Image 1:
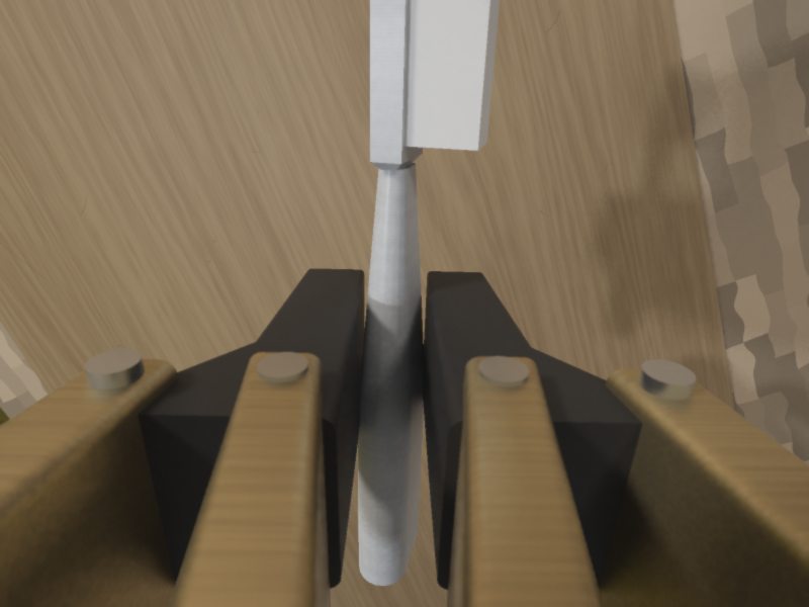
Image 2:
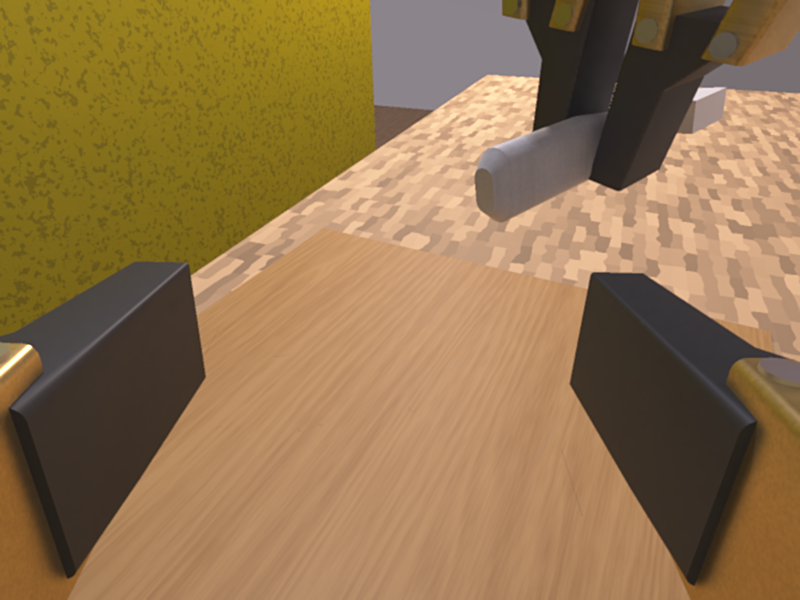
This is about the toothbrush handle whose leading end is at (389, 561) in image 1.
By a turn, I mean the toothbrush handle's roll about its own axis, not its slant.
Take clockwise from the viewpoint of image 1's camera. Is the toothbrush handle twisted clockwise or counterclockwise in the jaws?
Clockwise
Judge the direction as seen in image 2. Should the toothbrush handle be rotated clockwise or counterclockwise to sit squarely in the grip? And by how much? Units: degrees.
Clockwise, 16°
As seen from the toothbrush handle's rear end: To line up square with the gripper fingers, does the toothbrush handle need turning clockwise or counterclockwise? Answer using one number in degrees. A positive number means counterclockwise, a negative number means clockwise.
16
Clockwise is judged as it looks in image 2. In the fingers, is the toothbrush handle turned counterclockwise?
Yes
